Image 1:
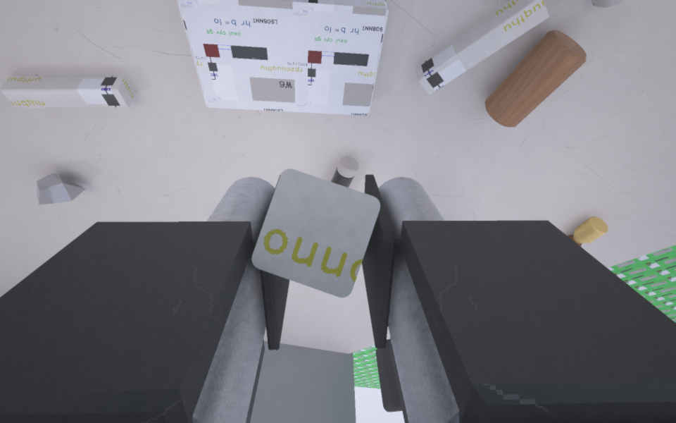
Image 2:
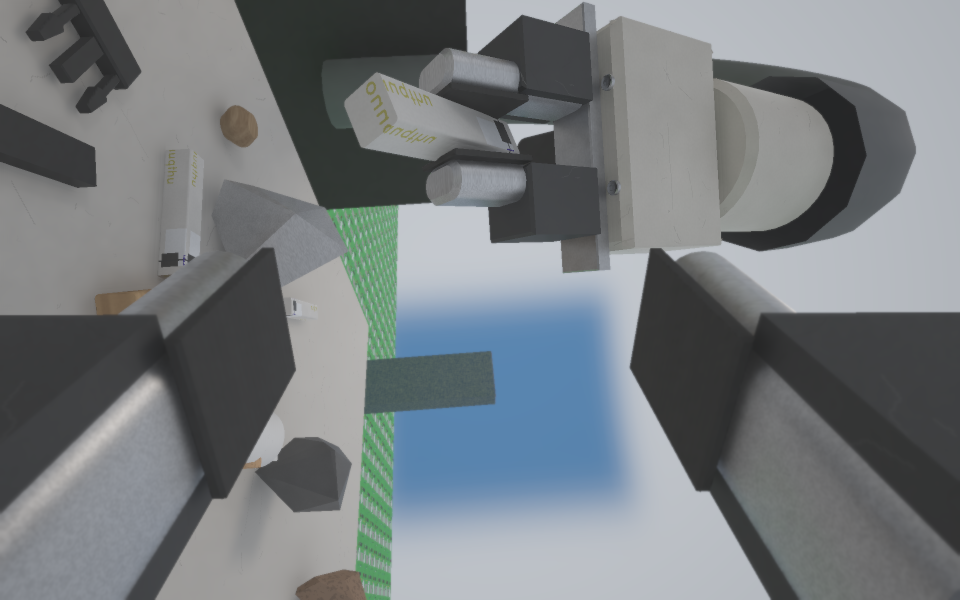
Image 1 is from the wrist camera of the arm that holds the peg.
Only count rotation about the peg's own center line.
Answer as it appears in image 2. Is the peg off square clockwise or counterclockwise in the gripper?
Counterclockwise

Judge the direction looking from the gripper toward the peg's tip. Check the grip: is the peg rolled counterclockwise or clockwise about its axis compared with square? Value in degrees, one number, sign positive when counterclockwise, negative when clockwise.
-19

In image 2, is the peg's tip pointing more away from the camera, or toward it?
Toward

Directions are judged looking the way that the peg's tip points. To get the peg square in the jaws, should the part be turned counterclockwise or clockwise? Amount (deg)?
Counterclockwise, 19°

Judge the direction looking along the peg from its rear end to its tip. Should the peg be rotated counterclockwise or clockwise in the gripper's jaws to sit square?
Counterclockwise
